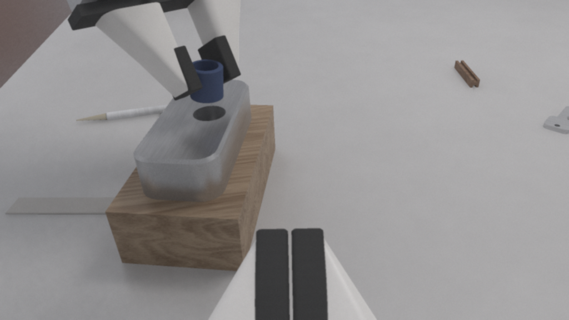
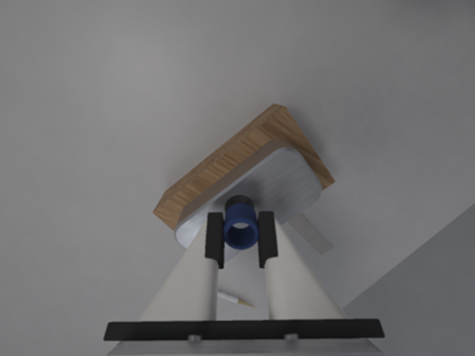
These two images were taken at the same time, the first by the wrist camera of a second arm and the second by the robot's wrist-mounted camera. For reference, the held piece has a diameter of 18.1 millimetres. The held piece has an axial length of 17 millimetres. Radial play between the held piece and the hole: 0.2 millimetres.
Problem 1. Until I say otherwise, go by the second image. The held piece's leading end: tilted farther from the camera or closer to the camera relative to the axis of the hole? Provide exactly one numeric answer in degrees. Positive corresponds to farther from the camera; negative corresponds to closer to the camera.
4
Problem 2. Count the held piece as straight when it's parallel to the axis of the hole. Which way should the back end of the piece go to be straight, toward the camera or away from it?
Away from the camera, by 4°.
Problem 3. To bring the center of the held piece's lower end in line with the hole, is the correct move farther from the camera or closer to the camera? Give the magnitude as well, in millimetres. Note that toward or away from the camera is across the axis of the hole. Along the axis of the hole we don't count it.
0.1 mm farther
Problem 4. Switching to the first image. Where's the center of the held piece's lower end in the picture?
(206, 95)
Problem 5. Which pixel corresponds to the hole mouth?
(209, 113)
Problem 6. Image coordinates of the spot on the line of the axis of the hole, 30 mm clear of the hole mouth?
(202, 62)
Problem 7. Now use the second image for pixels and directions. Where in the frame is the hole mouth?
(239, 208)
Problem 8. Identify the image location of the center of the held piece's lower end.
(240, 217)
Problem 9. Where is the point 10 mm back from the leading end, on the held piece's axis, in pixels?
(240, 227)
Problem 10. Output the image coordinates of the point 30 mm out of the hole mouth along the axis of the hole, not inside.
(243, 239)
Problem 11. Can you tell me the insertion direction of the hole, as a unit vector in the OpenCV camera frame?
[-0.05, -0.38, 0.92]
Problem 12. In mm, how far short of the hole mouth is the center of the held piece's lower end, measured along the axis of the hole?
10.8 mm
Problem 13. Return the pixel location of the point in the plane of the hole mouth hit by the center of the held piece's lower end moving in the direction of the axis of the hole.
(239, 208)
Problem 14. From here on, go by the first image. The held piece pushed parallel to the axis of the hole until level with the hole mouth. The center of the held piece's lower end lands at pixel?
(209, 113)
